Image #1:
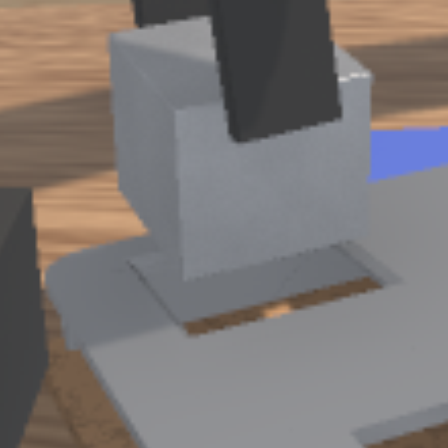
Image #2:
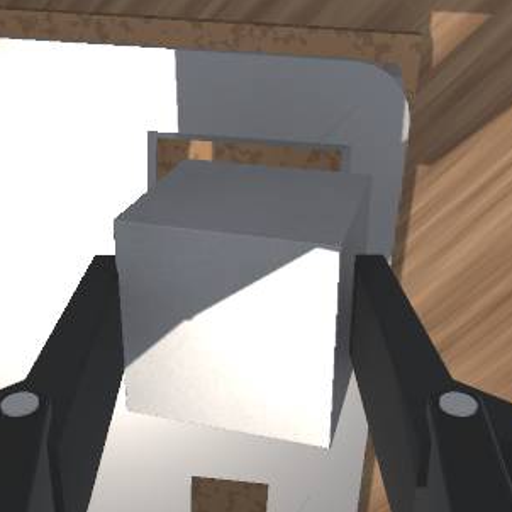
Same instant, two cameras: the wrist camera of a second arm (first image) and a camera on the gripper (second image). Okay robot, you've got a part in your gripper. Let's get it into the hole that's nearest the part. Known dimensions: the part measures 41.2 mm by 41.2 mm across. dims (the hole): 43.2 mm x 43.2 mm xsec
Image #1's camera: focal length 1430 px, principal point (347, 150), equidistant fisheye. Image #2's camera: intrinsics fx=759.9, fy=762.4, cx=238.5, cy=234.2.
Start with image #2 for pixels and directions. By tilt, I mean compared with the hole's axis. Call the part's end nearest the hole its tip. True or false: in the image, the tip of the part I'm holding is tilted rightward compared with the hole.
True
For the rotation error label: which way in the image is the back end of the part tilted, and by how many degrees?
Left, 11°
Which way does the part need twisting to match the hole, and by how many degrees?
Clockwise, 3°
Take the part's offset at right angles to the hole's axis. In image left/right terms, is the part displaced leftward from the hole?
No
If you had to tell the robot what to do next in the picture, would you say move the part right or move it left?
I'd say move it left.
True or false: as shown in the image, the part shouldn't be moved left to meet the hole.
False
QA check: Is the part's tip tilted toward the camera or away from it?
The tip is tilted 3° toward the camera.
